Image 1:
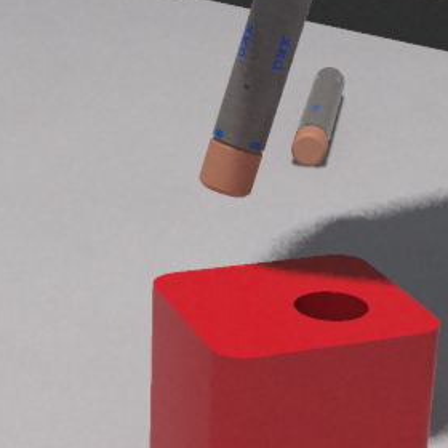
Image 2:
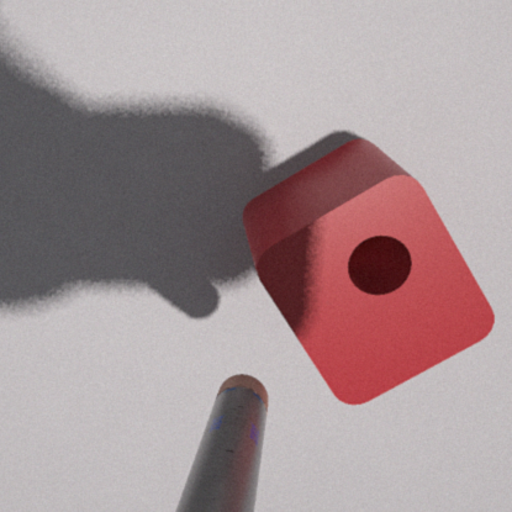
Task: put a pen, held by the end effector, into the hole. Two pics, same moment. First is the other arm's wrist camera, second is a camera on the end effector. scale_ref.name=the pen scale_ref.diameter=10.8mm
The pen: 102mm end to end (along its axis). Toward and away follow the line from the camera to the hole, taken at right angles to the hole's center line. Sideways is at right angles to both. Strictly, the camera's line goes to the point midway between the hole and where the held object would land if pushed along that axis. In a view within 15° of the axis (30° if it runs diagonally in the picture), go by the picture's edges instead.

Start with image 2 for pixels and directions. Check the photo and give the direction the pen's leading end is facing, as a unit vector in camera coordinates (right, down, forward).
[0.16, -0.02, 0.99]
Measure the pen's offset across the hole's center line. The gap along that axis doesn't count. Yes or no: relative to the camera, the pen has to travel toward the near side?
Yes
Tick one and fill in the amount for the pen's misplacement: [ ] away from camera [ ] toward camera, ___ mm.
Away from camera, 13.3 mm
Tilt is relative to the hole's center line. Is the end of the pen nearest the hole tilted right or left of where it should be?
right
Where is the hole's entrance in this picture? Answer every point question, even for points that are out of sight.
[379, 265]
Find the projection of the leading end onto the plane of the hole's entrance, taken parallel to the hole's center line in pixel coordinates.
[239, 373]
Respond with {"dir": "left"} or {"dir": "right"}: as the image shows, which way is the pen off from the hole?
{"dir": "left"}
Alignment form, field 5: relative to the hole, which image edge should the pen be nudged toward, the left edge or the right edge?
Right edge
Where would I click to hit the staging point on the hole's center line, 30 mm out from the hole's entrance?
[423, 328]
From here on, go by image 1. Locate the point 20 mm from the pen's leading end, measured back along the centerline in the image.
[253, 94]
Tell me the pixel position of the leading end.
[223, 189]
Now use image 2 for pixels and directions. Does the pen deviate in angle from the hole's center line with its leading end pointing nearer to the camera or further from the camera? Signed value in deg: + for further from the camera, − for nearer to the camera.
16
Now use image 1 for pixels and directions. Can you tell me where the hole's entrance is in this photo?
[331, 306]
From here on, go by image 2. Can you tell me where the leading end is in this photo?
[243, 397]
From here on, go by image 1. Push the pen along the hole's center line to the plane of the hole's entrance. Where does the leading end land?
[221, 236]
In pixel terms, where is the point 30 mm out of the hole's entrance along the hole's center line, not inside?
[341, 150]
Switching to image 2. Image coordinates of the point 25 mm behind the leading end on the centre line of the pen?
[232, 441]
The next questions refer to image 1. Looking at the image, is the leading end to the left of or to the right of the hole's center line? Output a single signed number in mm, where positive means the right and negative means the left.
-21.8
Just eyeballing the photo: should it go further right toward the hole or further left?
It should go further right.
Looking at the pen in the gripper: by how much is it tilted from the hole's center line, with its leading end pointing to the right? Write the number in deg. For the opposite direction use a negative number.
-15
